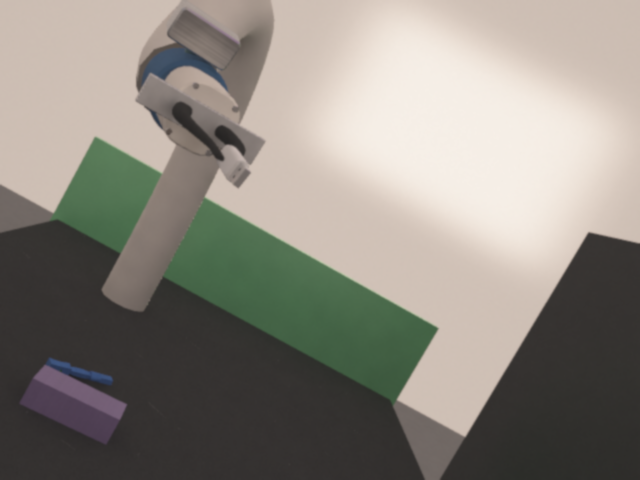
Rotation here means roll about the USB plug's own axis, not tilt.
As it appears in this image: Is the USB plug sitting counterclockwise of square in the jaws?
No

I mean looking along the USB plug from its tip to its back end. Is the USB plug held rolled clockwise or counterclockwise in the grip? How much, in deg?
7° clockwise

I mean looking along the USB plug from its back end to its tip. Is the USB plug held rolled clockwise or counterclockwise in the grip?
Counterclockwise
